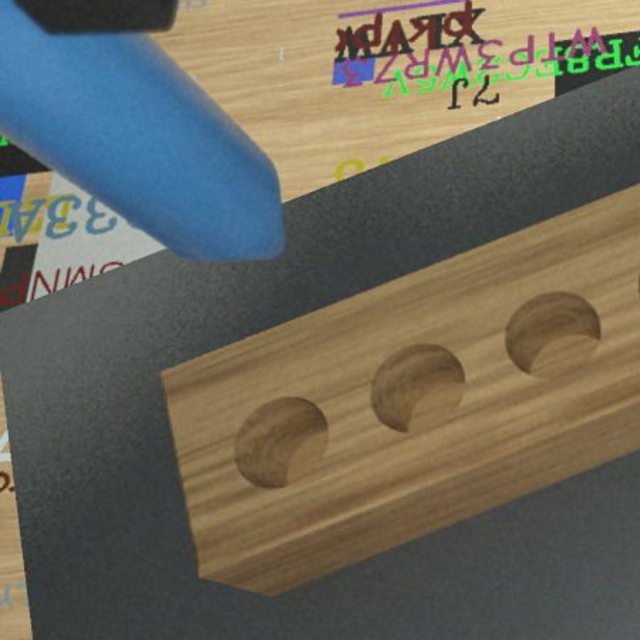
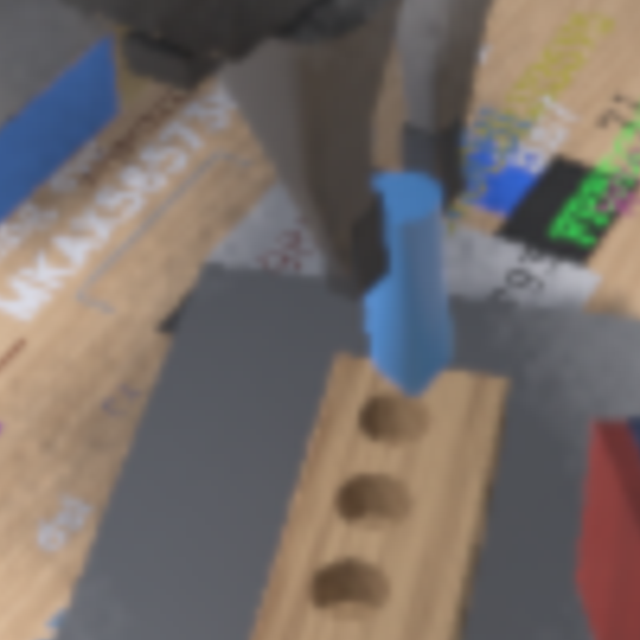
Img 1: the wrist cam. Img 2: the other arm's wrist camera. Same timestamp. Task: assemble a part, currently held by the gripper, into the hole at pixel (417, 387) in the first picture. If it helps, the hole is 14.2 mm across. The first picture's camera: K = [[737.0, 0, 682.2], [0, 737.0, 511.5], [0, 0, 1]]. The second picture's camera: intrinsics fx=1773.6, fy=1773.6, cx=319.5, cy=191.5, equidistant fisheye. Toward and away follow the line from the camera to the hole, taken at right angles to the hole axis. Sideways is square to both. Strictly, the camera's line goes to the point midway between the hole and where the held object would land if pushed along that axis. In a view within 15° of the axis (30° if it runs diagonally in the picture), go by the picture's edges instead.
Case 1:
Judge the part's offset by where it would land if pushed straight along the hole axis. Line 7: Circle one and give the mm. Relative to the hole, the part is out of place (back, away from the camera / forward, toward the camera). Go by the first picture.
Back, away from the camera, 7.3 mm
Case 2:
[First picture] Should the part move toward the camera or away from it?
toward
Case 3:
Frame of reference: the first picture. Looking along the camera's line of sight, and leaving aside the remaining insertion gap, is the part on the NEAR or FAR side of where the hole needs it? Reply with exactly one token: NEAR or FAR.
FAR
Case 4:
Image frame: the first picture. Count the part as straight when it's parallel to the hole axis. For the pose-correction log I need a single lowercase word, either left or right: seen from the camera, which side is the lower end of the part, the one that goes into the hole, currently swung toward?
right
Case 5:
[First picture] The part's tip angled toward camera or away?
away
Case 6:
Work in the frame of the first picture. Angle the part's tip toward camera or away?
toward
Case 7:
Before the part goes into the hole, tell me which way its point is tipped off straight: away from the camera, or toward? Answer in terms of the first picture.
Away
